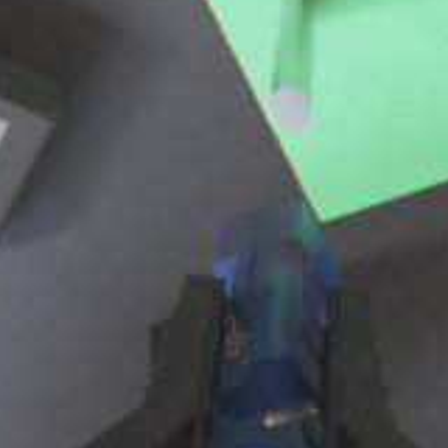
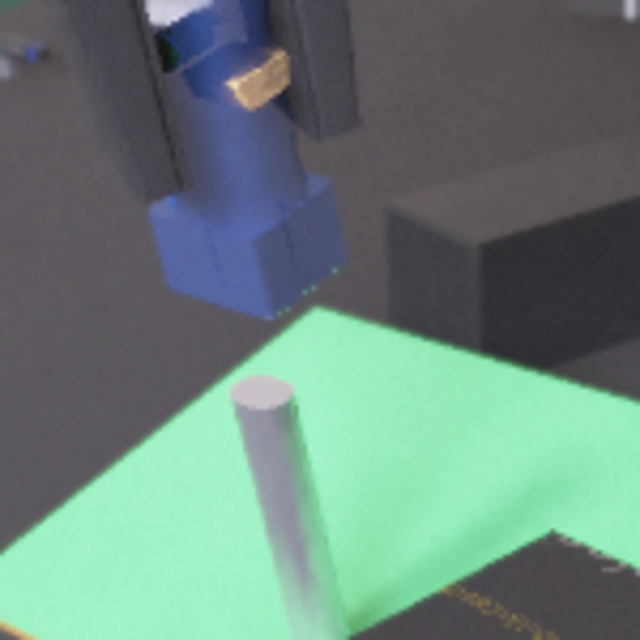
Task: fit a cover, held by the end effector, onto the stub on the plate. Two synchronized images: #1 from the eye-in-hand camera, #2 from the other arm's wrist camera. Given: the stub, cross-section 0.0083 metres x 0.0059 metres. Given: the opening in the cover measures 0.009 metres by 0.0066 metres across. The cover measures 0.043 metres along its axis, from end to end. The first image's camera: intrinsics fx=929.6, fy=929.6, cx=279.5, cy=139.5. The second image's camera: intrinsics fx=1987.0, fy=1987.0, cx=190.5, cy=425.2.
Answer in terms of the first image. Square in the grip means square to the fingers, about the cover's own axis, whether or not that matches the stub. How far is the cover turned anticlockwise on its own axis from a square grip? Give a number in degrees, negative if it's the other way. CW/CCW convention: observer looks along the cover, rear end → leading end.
27

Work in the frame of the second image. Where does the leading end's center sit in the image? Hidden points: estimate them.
x=258, y=275

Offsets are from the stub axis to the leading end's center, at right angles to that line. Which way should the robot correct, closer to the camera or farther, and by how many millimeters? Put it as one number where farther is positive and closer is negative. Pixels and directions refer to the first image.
-11.1 mm

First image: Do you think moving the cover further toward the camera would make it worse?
No

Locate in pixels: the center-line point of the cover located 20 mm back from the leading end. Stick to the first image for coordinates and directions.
x=272, y=344

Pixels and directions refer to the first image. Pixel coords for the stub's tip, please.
x=290, y=110

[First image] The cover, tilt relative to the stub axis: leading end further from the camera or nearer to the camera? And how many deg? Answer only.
0 degrees

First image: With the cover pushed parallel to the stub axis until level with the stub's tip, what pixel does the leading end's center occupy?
x=285, y=169

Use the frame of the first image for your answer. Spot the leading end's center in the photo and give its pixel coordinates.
x=280, y=248

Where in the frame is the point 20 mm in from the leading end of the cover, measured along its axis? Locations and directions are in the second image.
x=218, y=106

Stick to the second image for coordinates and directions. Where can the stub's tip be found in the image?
x=261, y=391

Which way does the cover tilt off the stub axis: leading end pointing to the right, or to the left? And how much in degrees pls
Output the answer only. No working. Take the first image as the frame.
0 degrees

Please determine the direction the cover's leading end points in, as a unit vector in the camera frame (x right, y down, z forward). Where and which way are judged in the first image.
[0.04, -0.51, 0.86]

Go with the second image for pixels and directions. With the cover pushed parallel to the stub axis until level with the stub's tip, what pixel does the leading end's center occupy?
x=296, y=437

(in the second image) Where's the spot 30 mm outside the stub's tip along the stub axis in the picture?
x=206, y=165

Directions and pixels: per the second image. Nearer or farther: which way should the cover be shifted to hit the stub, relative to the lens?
Farther

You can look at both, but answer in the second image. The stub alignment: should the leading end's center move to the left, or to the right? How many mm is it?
2.6 mm left

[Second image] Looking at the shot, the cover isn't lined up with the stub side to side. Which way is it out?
Right
